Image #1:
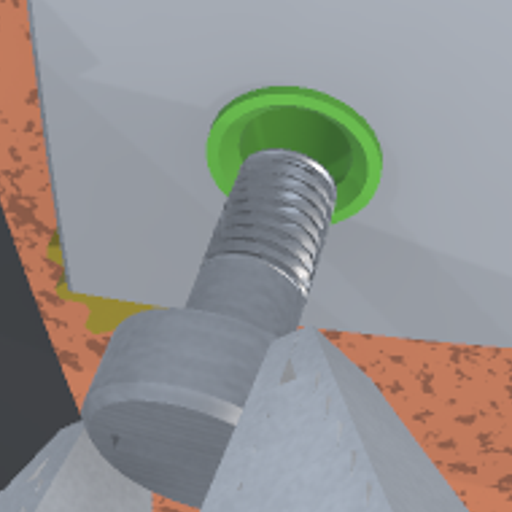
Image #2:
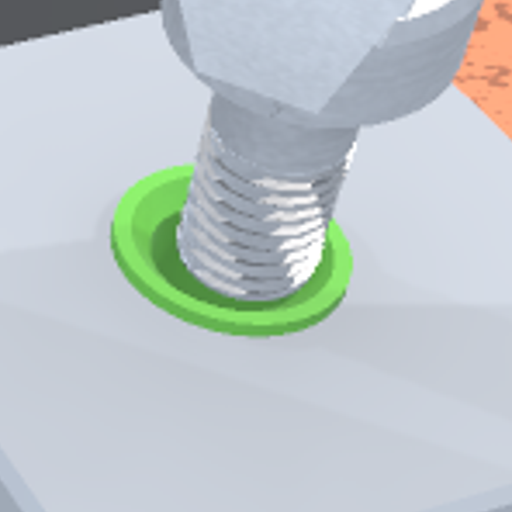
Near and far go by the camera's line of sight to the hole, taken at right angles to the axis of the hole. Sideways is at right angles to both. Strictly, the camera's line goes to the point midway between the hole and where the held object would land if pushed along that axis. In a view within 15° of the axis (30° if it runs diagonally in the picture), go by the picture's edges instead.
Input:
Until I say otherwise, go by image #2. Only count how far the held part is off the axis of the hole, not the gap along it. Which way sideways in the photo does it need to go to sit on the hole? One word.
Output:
left
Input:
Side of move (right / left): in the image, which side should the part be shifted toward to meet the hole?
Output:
Left
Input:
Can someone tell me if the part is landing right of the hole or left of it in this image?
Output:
It's landing right of it.
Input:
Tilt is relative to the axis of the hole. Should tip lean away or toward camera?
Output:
toward
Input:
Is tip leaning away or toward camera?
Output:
away
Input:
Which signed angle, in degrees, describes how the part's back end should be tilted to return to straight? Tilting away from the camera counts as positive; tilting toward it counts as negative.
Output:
+7°
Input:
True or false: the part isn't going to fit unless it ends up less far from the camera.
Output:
False
